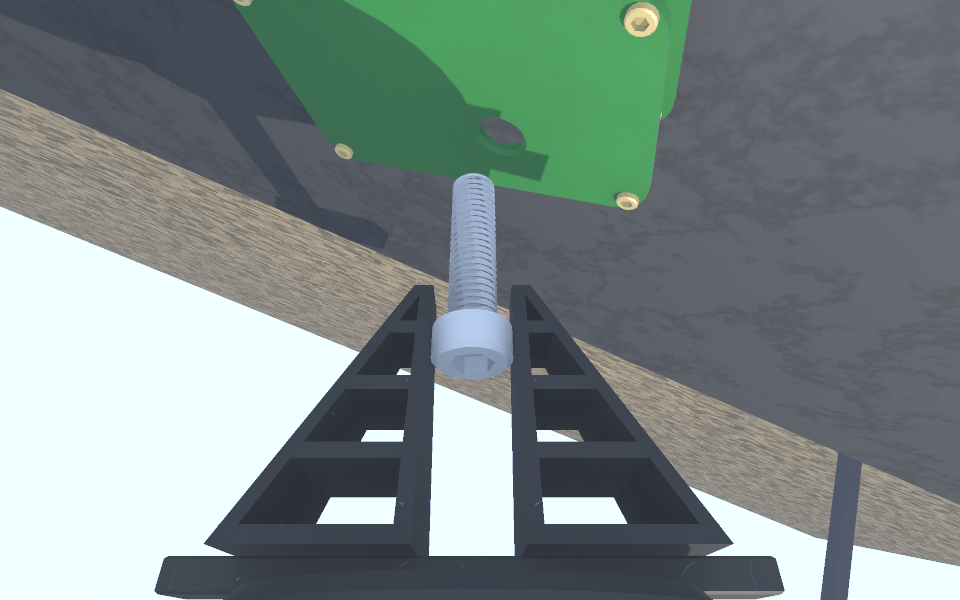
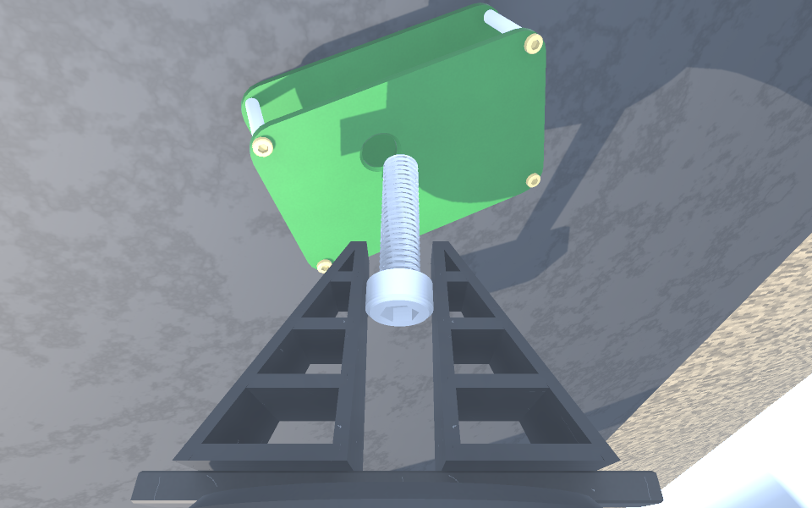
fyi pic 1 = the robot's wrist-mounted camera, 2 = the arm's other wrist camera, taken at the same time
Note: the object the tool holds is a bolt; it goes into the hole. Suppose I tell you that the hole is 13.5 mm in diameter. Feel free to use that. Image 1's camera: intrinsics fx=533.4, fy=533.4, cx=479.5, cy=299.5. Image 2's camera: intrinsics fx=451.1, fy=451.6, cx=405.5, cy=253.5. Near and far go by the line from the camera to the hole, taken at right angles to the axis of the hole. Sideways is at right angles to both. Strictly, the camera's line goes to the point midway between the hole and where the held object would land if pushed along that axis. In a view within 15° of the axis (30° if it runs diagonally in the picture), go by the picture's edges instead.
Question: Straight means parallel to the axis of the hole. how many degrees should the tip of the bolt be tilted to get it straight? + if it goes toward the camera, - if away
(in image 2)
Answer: -4°

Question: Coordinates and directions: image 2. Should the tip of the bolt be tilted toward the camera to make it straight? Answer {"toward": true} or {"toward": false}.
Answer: {"toward": false}

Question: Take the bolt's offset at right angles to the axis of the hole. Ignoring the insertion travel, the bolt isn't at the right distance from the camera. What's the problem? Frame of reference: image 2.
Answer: It's too close to the camera.

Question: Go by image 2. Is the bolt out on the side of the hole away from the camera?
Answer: No

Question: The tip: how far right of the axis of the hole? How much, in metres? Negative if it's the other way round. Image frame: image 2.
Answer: 0.0034

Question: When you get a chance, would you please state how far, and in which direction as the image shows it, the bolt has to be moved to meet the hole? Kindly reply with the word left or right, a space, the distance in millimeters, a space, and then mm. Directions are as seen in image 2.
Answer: left 3.4 mm

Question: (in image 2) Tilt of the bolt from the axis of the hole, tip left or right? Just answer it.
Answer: right

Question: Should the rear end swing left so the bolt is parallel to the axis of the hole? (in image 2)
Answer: no
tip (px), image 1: (473, 187)
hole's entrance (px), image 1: (499, 137)
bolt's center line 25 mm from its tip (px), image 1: (472, 258)
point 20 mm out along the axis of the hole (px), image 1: (475, 195)
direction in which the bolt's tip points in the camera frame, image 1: [0.00, -0.83, 0.55]
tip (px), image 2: (400, 166)
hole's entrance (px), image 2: (380, 152)
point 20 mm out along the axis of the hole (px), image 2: (398, 182)
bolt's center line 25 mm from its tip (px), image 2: (400, 225)
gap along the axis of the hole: 0.0160 m
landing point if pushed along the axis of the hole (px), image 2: (386, 143)
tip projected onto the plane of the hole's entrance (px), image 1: (492, 142)

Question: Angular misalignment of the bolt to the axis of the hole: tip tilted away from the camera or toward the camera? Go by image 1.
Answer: away

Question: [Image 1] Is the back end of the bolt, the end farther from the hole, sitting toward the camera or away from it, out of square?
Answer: Toward the camera

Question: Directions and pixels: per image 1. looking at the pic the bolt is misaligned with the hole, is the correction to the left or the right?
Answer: to the right

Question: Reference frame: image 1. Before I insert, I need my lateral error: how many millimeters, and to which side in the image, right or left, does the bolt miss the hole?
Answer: 1.4 mm, left
